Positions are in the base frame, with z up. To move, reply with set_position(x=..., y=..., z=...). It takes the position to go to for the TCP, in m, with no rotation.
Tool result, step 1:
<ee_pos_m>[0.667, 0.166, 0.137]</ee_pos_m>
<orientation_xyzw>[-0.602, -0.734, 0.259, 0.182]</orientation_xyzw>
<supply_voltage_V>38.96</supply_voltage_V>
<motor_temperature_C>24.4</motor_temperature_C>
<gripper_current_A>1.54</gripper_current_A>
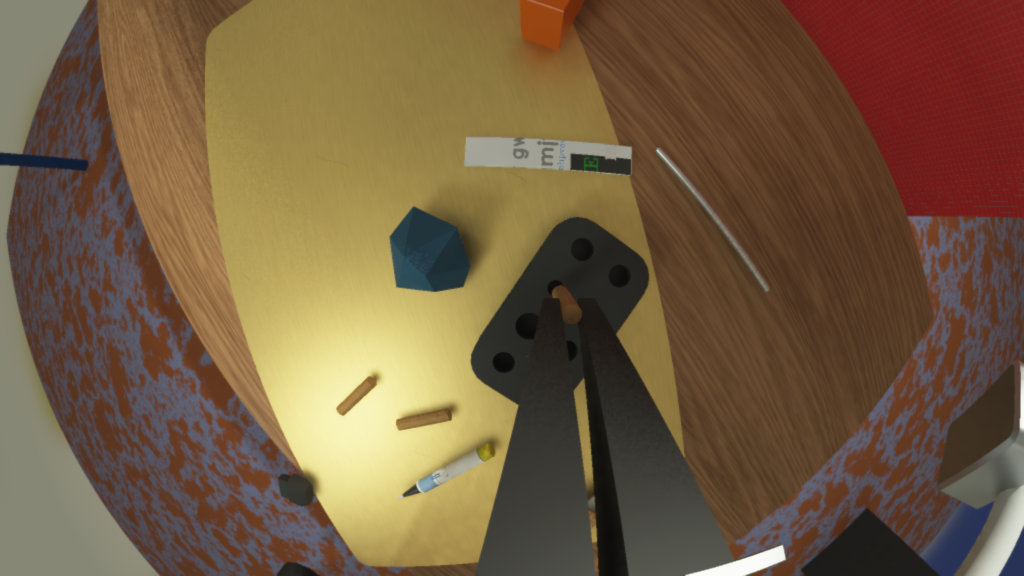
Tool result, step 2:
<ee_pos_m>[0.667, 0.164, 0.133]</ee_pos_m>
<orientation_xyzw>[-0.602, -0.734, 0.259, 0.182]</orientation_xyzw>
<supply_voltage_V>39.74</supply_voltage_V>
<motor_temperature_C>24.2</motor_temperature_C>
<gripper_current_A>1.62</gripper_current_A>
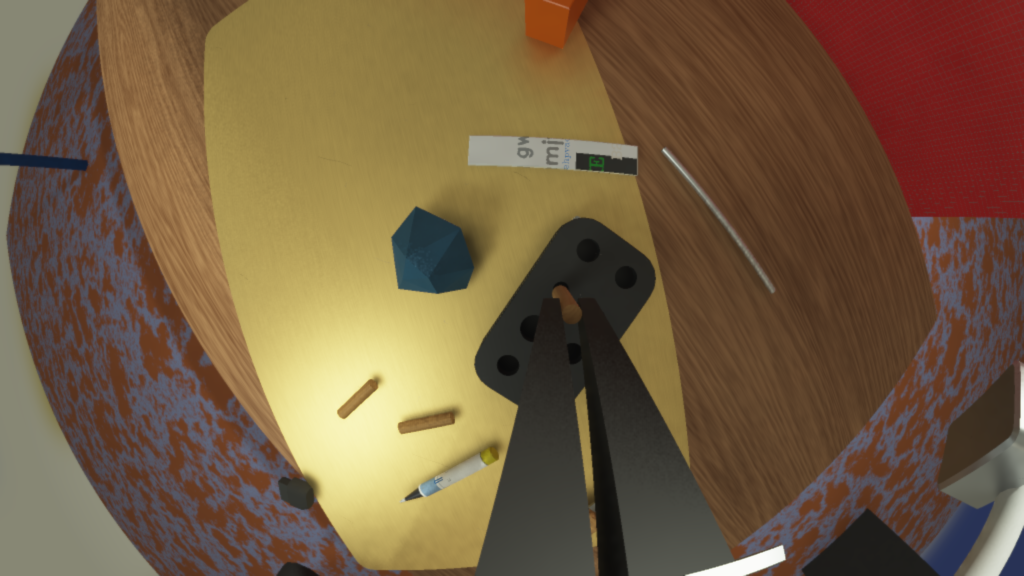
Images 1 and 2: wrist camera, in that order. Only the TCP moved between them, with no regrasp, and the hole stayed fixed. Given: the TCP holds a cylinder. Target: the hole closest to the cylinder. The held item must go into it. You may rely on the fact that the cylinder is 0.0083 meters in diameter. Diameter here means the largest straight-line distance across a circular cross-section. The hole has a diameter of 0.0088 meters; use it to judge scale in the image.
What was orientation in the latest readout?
[-0.602, -0.734, 0.259, 0.182]
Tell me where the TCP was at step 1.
[0.667, 0.166, 0.137]
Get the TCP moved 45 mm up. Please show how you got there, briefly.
Now at [0.667, 0.164, 0.133]
Move by [0.000, 0.000, 0.045]
x: 0.667 + 0.000 = 0.667
y: 0.164 + 0.000 = 0.164
z: 0.133 + 0.045 = 0.178
Answer: set_position(x=0.667, y=0.164, z=0.178)
